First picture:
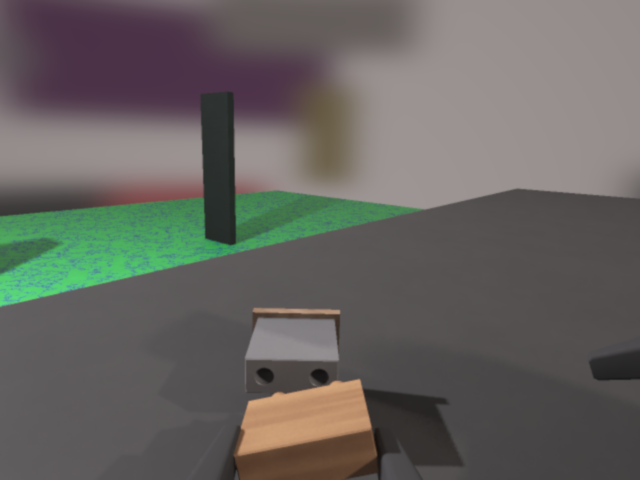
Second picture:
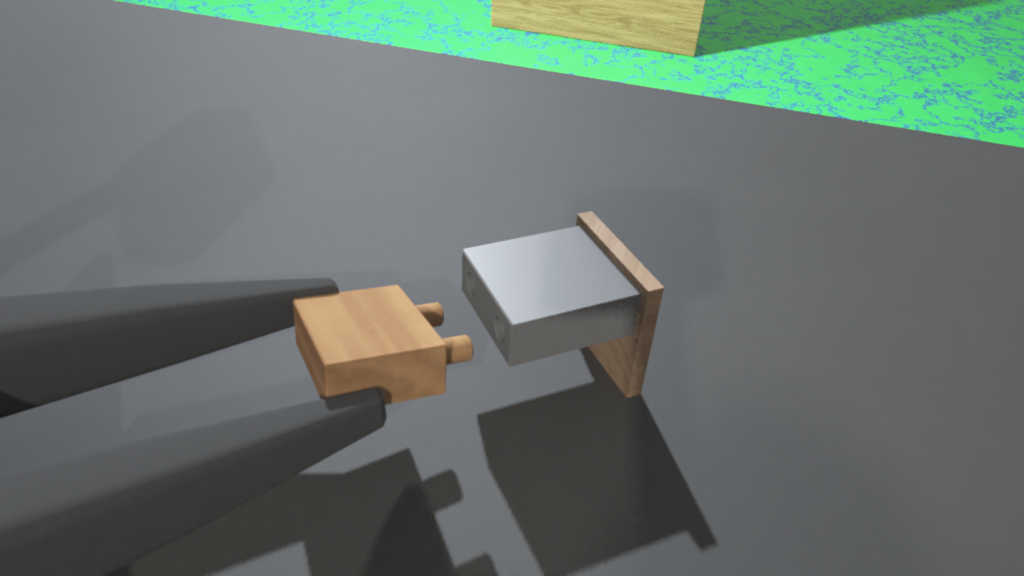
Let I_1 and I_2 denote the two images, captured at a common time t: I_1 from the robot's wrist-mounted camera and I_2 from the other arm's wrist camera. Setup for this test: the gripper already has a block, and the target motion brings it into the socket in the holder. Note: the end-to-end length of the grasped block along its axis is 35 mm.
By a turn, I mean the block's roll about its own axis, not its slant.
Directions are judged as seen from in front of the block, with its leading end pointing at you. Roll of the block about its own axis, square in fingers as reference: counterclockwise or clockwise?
Clockwise
